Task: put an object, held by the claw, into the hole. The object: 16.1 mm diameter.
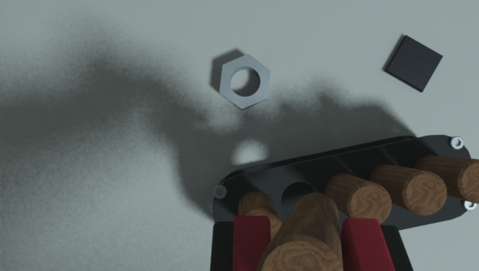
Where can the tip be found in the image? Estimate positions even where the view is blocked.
(316, 214)
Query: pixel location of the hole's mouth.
(299, 200)
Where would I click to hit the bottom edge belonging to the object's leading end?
(316, 233)
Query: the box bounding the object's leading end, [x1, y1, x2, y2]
[296, 195, 335, 233]
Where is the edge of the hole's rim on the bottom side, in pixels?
(299, 219)
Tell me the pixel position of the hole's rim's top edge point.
(299, 181)
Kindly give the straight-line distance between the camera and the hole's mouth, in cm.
23.3 cm
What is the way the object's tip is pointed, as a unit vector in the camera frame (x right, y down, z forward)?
[0.18, 0.03, 0.98]
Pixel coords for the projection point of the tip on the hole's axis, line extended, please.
(314, 215)
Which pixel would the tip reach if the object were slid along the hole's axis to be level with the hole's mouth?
(301, 199)
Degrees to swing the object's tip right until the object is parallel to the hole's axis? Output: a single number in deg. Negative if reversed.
-10
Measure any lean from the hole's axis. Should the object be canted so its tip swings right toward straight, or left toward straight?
Left
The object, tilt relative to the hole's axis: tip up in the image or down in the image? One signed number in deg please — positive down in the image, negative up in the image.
1
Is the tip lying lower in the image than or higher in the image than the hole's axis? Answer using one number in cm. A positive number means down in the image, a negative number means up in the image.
0.0
